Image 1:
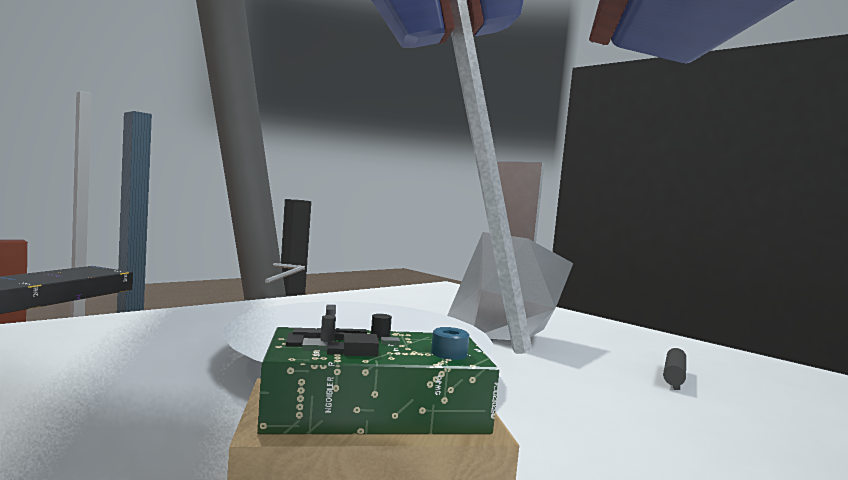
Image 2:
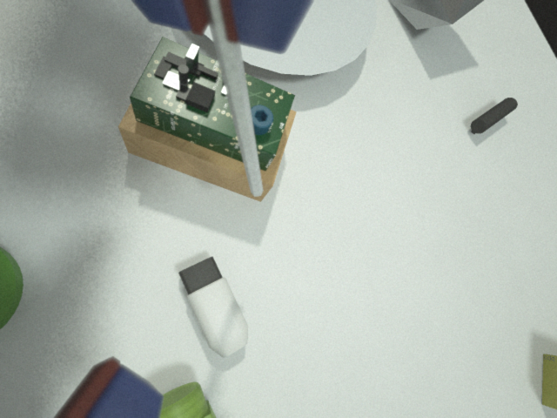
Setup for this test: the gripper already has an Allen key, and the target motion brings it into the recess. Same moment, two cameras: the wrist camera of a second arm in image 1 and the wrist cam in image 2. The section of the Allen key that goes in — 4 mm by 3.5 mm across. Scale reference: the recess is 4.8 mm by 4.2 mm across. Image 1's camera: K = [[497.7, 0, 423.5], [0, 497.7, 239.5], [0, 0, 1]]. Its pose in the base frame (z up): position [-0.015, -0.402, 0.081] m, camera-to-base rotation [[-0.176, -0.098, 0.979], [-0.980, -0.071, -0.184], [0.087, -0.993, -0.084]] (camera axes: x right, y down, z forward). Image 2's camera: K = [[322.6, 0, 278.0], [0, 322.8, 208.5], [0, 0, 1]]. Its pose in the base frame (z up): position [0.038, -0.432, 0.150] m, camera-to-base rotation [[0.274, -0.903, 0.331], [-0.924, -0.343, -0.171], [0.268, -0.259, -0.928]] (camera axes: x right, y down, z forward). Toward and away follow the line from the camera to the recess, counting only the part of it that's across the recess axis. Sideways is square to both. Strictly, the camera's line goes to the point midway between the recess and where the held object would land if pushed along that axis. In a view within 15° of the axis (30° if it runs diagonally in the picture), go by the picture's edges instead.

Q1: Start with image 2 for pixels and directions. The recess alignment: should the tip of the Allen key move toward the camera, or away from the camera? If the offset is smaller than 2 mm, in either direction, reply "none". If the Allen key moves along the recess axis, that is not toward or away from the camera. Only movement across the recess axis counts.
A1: away
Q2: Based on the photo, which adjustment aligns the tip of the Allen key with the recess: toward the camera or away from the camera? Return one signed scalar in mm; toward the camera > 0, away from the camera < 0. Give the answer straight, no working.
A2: -29.7
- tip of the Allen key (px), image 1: (522, 350)
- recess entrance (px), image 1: (451, 331)
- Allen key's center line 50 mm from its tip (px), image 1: (474, 98)
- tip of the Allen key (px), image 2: (257, 191)
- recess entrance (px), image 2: (261, 115)
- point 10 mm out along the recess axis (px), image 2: (267, 100)
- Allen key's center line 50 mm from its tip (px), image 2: (234, 82)
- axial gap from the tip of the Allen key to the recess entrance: 5.1 mm
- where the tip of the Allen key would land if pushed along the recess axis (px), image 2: (253, 196)
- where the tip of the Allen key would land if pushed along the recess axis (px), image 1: (519, 375)
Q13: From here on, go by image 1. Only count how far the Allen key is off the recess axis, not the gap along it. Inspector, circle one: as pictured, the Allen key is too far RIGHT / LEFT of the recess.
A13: Right
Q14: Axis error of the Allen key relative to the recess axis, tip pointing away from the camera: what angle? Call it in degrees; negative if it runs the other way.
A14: 6
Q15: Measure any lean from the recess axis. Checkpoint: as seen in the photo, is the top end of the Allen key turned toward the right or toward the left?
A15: left
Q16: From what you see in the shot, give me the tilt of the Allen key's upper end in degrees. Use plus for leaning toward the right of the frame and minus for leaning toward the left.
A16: -16°
